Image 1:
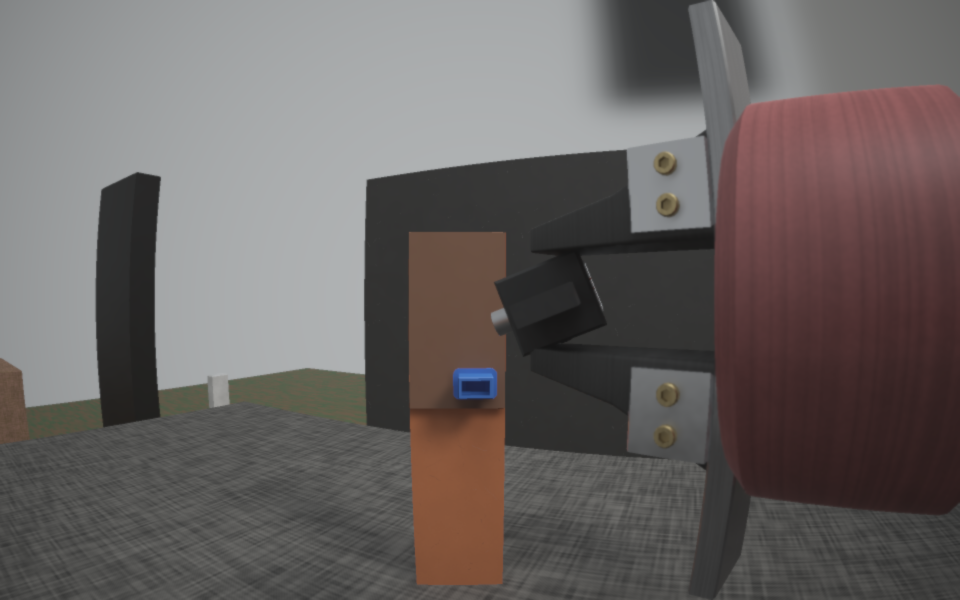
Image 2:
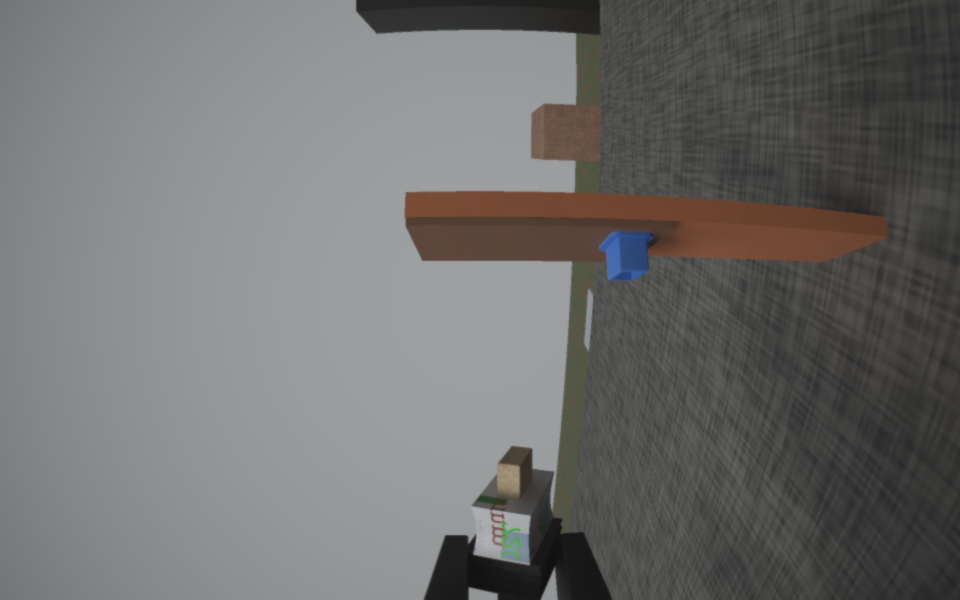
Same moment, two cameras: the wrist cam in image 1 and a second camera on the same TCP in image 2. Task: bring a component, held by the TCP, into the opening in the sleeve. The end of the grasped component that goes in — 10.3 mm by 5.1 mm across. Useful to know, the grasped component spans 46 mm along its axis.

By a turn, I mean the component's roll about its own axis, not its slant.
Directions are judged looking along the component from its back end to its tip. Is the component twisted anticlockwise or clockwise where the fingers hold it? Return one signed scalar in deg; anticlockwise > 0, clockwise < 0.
21
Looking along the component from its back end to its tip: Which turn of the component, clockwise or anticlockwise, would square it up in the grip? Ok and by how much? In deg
21° clockwise
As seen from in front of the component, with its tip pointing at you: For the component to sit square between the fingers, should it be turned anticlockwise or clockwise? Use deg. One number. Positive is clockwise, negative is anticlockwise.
-21
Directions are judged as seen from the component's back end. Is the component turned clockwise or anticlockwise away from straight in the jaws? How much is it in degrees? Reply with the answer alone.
21° anticlockwise
